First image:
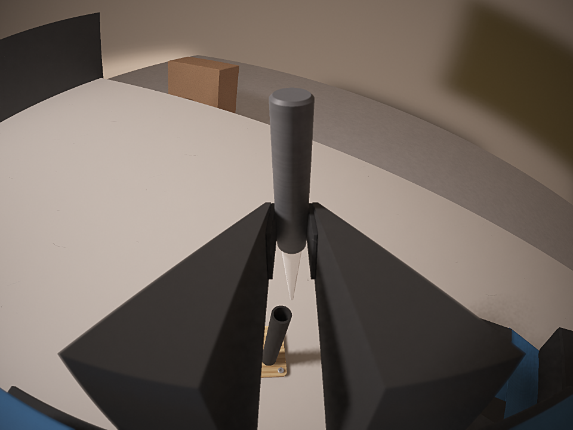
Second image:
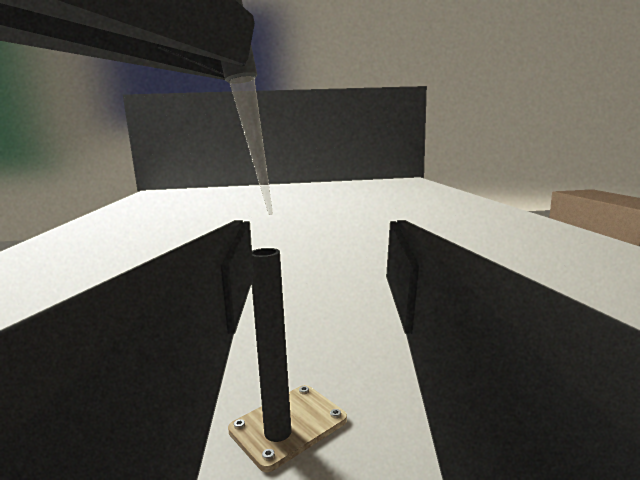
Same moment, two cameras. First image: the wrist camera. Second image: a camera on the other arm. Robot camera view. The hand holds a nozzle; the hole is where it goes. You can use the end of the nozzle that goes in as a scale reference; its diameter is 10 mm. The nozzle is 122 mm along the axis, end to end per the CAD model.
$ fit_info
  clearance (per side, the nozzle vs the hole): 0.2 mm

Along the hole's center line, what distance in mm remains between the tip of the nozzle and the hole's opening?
16.9 mm
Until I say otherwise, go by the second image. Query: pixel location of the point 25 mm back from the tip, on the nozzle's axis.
[257, 154]
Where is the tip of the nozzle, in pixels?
[270, 214]
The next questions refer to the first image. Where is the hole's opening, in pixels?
[281, 314]
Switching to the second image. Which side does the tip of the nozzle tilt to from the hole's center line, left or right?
right
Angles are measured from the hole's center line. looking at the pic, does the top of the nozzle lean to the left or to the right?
left
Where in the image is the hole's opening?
[264, 252]
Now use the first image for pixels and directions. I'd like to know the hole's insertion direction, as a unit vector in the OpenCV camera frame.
[-0.16, 0.73, 0.66]
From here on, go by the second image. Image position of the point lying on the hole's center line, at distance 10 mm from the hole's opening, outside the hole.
[262, 229]
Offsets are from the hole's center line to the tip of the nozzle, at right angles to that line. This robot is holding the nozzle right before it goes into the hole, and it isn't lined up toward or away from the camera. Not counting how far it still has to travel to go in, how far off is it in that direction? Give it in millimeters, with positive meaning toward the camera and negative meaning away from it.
+2.5 mm
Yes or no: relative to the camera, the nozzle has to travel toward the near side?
No
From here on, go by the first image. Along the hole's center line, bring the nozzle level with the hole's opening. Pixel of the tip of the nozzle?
[287, 311]
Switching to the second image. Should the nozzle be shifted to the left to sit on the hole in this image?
Yes
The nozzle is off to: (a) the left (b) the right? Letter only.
b
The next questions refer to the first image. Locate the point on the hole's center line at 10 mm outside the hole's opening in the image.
[283, 307]
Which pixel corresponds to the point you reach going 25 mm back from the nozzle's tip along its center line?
[291, 277]
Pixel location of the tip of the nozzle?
[291, 298]
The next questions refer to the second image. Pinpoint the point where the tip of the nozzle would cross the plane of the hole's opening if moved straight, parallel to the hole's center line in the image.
[273, 253]
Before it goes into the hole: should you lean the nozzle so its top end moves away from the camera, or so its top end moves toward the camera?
toward
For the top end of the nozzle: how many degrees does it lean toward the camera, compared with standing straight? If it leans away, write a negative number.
-6°
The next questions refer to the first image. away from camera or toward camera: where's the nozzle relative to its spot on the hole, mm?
away from camera, 3.2 mm
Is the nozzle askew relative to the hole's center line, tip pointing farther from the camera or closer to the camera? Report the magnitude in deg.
7 degrees farther
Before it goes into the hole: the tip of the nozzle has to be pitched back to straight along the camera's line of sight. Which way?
Toward the lens
